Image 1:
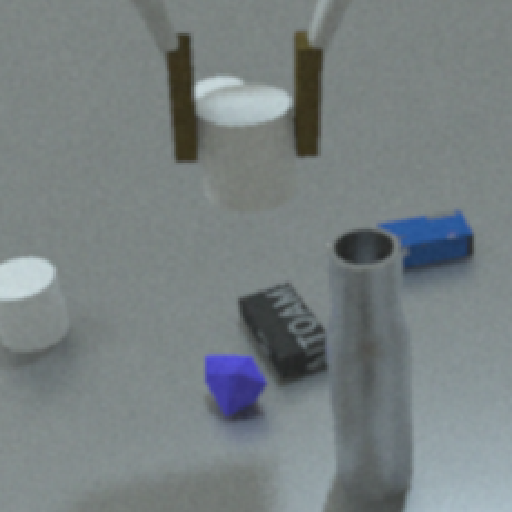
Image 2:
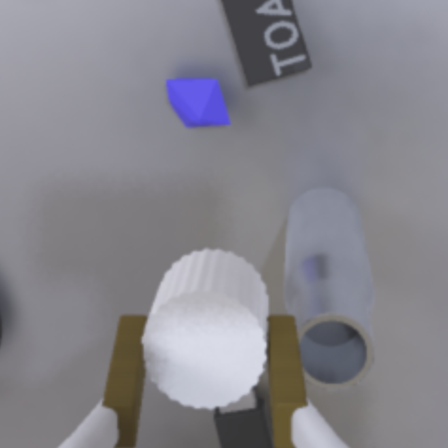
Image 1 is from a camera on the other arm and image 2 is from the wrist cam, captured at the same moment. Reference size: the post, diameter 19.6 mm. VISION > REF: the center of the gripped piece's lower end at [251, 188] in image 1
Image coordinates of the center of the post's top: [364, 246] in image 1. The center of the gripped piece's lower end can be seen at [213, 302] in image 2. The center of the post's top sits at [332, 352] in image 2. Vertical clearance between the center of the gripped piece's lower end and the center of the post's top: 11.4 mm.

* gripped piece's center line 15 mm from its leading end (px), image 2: [207, 329]
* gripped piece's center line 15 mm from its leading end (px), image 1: [246, 138]
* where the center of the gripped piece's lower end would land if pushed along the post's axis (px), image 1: [256, 224]
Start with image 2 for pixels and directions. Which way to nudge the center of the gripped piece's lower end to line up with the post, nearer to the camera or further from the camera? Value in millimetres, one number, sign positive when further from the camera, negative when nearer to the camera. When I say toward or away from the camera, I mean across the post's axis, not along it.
15.3
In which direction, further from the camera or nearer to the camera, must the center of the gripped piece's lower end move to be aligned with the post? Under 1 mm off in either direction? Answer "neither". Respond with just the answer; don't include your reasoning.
further
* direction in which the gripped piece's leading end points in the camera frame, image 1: [0.00, 0.83, 0.56]
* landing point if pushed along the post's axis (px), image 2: [217, 281]
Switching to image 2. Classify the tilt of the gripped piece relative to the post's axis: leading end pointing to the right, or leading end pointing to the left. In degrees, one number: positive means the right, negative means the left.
-1
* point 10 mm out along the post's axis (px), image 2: [333, 373]
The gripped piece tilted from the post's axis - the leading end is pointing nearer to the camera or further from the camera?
further
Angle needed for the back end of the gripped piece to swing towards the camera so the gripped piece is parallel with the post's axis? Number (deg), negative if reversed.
-3
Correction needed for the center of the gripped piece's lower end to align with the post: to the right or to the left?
right
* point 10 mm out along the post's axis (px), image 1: [362, 215]
